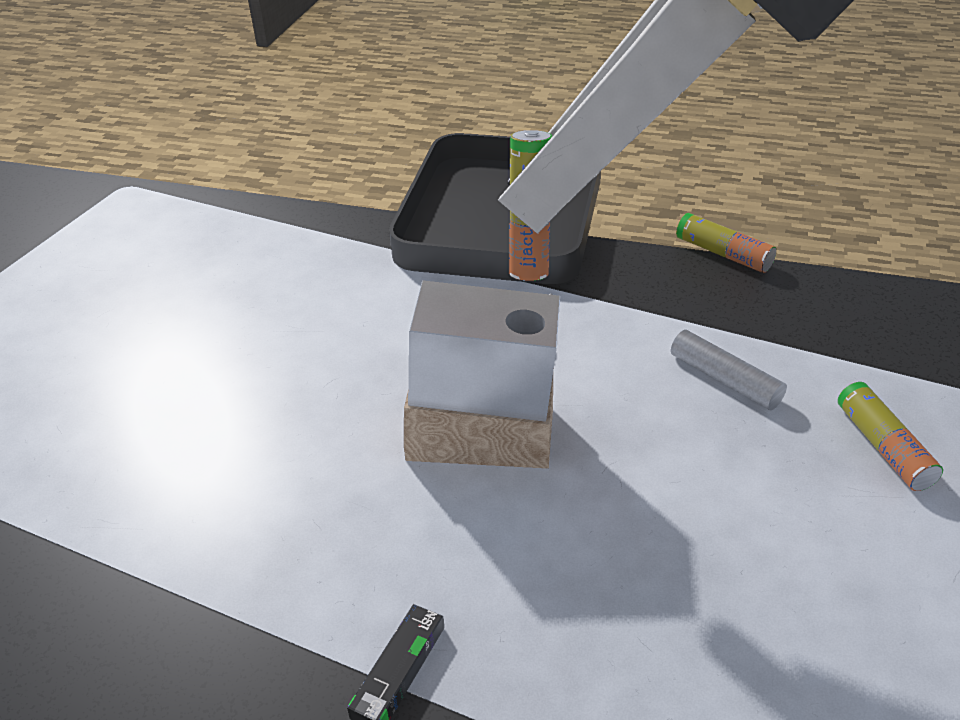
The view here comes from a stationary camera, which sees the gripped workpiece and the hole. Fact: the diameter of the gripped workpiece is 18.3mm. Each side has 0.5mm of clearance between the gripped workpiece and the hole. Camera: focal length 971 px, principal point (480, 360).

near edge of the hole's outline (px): (523, 334)
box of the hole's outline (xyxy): [505, 309, 545, 334]
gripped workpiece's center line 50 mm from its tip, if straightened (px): (539, 179)
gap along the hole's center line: 26 mm
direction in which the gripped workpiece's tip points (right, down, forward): [0.01, 0.88, 0.47]
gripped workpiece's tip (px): (528, 273)
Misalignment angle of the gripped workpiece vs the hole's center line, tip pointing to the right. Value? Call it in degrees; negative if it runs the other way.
5
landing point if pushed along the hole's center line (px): (523, 317)
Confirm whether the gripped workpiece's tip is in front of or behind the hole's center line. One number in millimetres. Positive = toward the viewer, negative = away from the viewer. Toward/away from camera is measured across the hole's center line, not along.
-3
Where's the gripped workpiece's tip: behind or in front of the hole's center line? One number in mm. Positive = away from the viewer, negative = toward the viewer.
3
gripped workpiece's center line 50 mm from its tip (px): (530, 168)
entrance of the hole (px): (525, 321)
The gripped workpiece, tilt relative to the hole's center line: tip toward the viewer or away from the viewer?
toward
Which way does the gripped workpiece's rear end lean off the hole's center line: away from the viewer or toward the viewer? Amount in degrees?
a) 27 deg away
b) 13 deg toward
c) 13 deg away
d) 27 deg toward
c
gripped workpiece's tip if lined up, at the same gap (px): (530, 277)
